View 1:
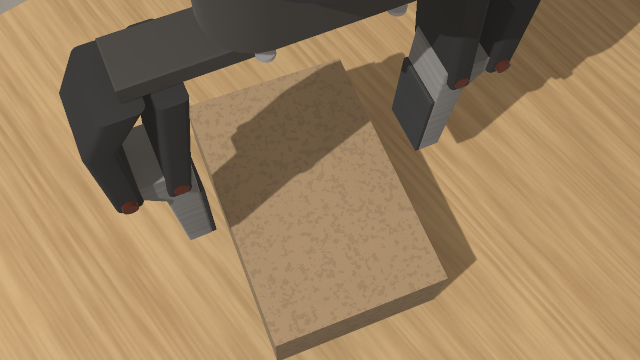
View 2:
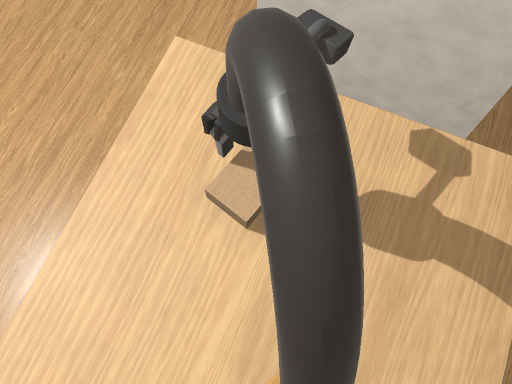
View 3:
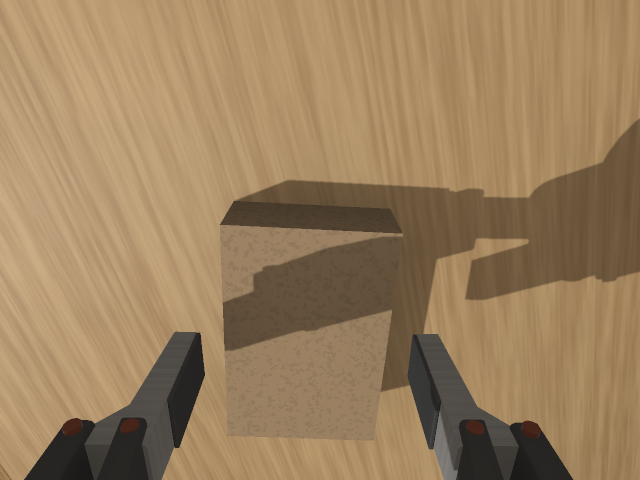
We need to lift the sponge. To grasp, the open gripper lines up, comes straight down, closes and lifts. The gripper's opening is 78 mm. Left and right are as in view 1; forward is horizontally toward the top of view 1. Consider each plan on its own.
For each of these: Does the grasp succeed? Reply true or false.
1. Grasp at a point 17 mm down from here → true
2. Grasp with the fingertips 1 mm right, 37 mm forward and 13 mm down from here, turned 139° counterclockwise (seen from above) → false
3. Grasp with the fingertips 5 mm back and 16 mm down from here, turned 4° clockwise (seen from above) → true
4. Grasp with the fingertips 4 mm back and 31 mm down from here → true
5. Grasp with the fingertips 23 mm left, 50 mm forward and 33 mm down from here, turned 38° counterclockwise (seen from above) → false
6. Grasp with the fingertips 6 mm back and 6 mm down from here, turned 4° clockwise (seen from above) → false
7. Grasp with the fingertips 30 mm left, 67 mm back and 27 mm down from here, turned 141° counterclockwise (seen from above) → false
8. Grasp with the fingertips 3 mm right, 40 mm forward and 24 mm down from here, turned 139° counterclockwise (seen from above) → false
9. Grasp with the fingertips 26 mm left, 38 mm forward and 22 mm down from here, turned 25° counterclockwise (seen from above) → false
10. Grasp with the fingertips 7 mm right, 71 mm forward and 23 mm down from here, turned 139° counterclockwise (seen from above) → false
